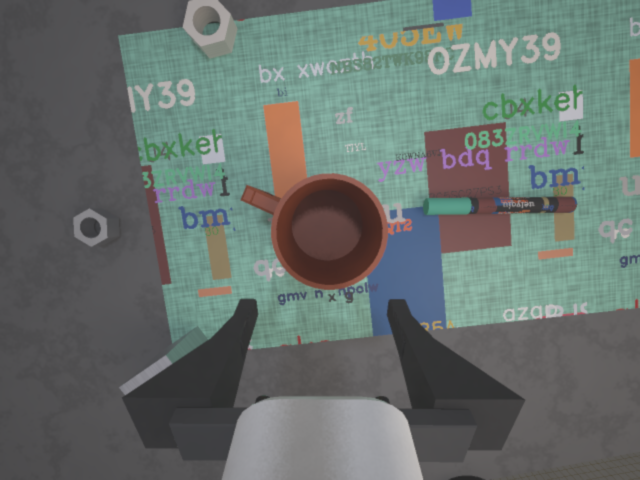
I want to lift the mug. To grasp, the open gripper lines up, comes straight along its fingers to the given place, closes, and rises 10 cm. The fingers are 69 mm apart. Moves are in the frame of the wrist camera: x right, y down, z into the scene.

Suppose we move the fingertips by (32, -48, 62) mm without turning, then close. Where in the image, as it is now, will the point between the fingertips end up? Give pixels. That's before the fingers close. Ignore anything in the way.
(363, 223)

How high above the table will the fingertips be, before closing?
75 mm

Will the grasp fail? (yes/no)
no

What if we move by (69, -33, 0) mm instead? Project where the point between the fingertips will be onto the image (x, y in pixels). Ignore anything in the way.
(452, 244)

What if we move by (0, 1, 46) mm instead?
(321, 293)

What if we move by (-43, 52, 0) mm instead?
(242, 405)

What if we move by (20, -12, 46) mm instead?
(350, 274)
